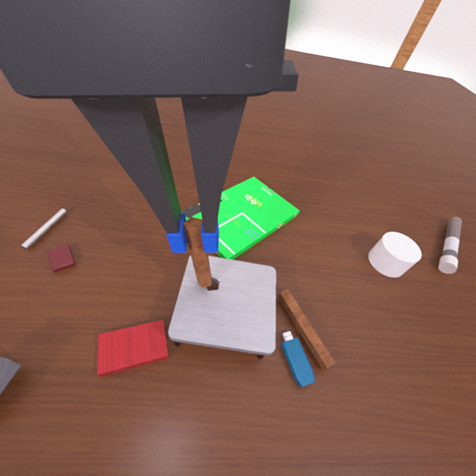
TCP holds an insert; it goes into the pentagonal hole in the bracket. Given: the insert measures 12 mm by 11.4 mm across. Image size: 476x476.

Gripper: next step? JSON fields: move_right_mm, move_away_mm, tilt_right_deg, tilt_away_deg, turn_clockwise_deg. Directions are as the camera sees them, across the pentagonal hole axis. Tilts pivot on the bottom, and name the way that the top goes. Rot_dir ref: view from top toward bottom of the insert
{"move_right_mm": 5.7, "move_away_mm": -0.3, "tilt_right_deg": 8, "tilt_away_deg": 1, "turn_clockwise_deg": 7}
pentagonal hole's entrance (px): (212, 283)
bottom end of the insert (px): (205, 281)
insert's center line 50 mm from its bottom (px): (197, 242)
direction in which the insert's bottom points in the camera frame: [0.00, 0.64, 0.77]
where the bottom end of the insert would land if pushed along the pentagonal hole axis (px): (205, 282)
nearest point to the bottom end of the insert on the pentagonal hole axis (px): (212, 282)
